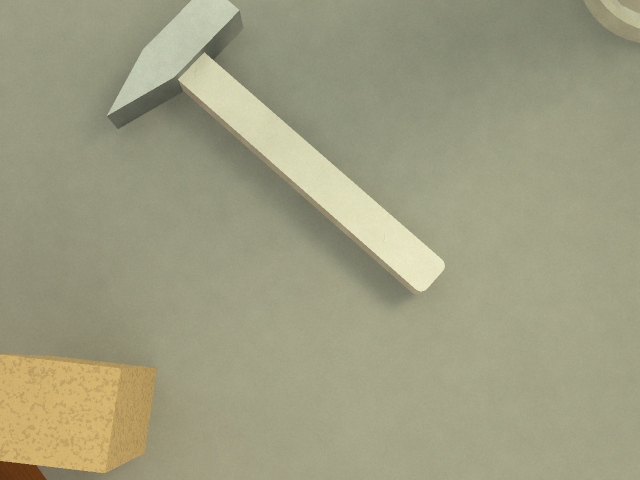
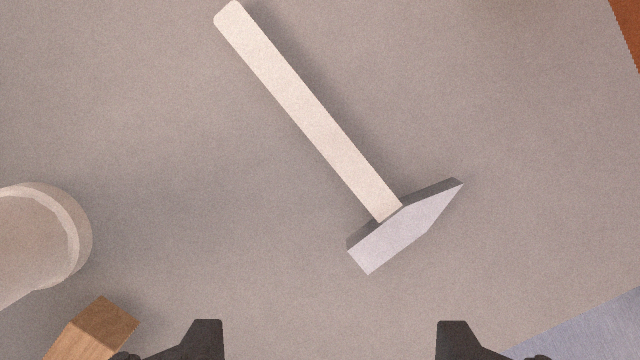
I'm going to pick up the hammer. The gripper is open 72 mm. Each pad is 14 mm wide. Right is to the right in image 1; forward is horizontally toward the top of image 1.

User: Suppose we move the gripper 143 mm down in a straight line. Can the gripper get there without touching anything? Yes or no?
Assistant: Yes
